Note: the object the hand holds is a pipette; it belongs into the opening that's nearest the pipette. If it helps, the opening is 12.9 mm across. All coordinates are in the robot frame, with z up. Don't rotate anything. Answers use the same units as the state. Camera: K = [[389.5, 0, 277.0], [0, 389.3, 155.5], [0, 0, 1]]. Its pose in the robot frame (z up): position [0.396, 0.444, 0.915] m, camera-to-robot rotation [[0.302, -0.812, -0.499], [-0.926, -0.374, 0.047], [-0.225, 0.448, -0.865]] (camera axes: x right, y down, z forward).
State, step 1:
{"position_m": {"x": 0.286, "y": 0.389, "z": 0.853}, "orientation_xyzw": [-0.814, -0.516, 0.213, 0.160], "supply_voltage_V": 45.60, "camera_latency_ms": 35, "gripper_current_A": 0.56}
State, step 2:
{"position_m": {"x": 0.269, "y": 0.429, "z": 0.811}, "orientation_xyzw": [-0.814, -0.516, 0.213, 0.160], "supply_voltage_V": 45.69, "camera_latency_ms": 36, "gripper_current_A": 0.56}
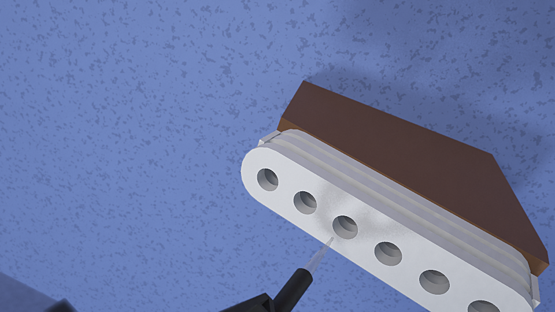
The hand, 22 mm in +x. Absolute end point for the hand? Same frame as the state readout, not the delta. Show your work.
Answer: Now at {"x": 0.269, "y": 0.429, "z": 0.811}
Move by {"x": 0.022, "y": 0.000, "z": 0.000}
x: 0.269 + 0.022 = 0.291
y: 0.429 + 0.000 = 0.429
z: 0.811 + 0.000 = 0.811
So: {"x": 0.291, "y": 0.429, "z": 0.811}
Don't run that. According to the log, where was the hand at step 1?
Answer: {"x": 0.286, "y": 0.389, "z": 0.853}
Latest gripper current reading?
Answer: 0.56 A
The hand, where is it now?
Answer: {"x": 0.269, "y": 0.429, "z": 0.811}
